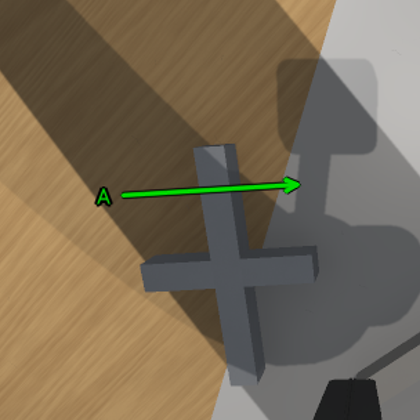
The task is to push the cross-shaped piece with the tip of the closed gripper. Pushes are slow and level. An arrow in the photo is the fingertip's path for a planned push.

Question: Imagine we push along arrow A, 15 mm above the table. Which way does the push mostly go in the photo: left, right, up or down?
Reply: right

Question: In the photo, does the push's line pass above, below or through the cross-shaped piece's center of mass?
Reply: Above it

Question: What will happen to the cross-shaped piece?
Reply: It slides, and turns clockwise by about 40° (seen from above).
